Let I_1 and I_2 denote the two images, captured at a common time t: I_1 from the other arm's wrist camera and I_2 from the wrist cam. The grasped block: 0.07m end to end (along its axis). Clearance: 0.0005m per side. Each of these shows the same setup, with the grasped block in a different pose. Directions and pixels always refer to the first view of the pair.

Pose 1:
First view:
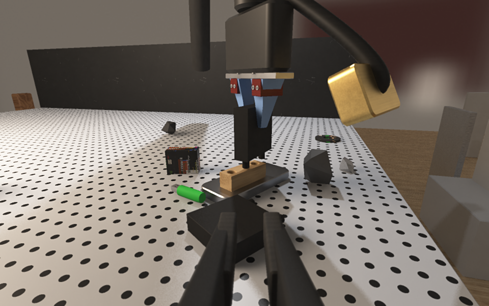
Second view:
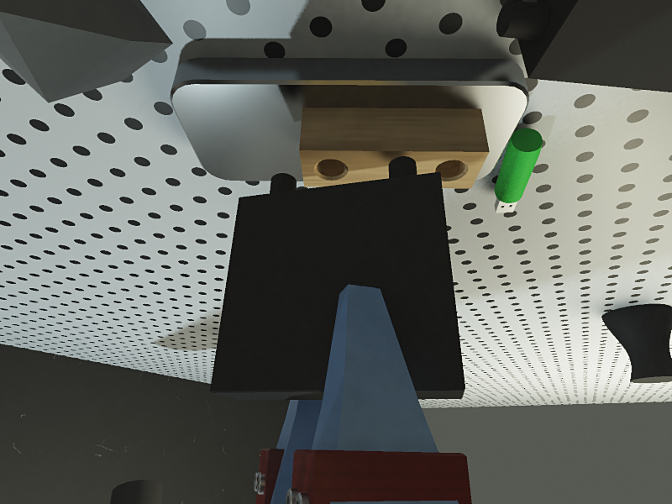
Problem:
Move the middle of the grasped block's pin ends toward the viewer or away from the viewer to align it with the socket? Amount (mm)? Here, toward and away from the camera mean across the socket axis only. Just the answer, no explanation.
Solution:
10.9 mm toward
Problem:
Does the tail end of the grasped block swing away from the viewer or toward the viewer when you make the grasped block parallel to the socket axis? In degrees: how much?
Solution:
0 degrees
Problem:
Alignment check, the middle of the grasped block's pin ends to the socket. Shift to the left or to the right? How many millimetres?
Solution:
12.5 mm left

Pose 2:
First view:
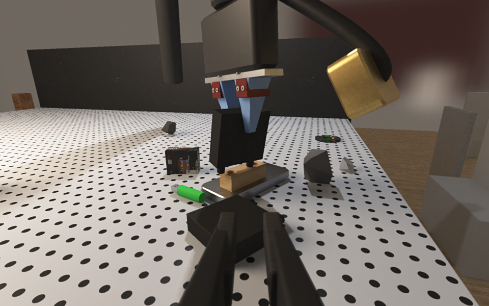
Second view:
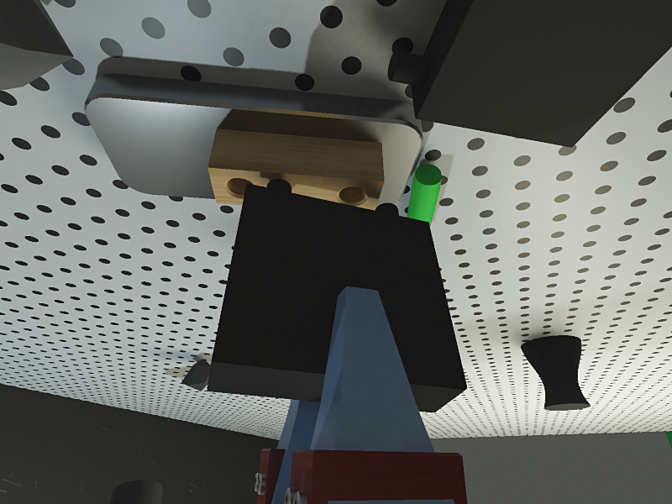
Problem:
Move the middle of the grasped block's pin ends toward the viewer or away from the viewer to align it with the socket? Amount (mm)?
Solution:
9.5 mm away
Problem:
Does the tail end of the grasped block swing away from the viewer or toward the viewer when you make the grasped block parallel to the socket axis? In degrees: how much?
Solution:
8 degrees away
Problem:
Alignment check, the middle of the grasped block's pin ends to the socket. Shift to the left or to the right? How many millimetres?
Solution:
9.5 mm right

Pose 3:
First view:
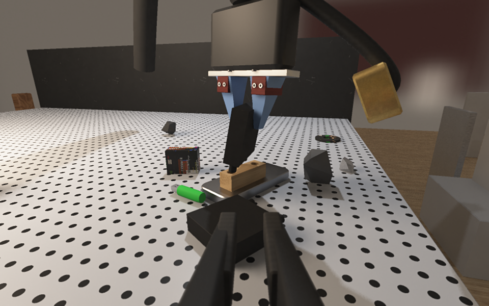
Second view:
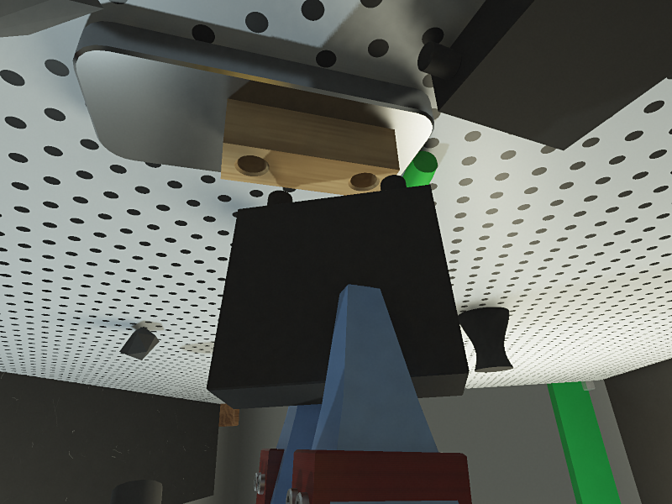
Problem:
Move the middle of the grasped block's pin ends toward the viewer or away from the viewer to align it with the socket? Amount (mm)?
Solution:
6.3 mm away
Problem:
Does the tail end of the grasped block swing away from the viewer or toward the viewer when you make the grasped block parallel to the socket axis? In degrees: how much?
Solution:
4 degrees away
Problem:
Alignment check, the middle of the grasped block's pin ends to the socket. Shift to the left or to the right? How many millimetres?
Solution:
6.6 mm right

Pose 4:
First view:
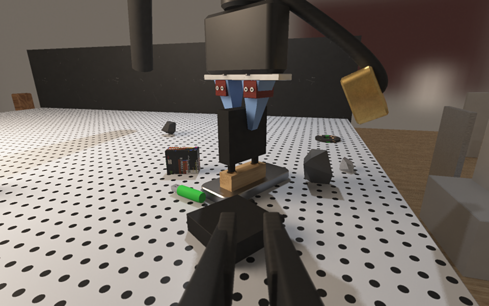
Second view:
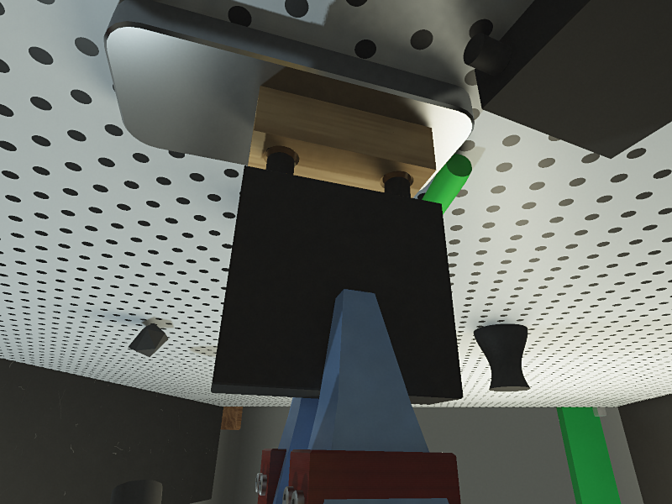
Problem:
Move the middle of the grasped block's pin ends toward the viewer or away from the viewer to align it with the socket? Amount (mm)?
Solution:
0.0 mm
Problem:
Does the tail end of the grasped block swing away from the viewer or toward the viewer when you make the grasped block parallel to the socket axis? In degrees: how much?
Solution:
0 degrees
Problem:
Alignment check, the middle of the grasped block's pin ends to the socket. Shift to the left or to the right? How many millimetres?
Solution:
0.0 mm
